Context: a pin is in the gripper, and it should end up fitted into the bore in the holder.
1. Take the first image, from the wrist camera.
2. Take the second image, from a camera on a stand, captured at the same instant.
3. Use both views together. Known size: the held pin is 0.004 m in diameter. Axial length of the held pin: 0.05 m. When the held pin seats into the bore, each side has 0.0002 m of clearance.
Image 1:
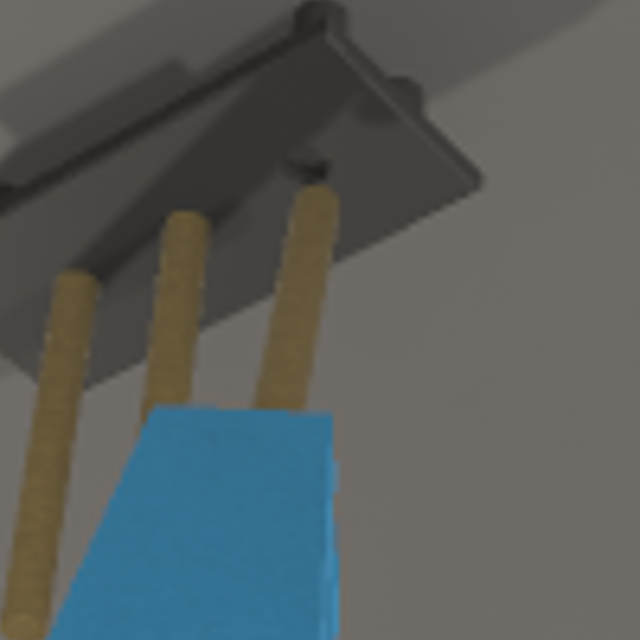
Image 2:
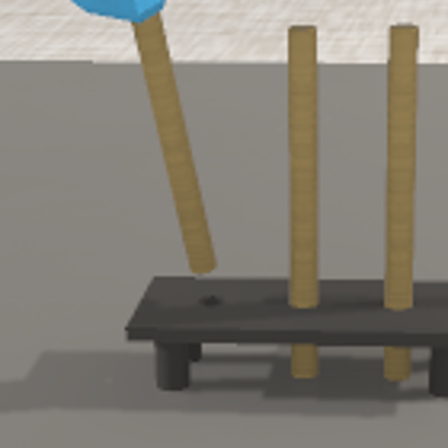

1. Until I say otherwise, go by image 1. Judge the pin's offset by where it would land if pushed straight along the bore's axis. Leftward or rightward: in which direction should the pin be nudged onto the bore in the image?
Leftward

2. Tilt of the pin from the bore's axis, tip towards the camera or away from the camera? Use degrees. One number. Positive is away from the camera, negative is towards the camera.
15

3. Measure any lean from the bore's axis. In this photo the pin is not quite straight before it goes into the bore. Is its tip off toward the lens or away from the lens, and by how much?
Away from the lens, 15°

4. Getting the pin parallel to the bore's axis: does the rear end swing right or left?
right

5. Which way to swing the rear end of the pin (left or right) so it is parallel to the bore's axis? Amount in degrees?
3 degrees right

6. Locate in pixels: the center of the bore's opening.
(305, 166)

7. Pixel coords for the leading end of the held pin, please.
(317, 204)

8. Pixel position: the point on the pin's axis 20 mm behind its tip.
(294, 326)

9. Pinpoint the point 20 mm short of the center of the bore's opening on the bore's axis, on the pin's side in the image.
(291, 335)

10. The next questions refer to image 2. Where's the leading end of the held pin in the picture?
(203, 267)

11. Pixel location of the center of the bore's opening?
(211, 301)

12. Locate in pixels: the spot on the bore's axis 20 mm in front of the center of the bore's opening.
(207, 165)

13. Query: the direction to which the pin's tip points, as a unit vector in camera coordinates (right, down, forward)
[0.20, 0.76, 0.62]

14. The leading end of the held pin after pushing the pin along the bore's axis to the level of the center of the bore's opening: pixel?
(204, 299)

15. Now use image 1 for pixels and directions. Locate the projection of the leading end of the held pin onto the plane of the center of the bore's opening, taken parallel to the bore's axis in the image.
(320, 165)
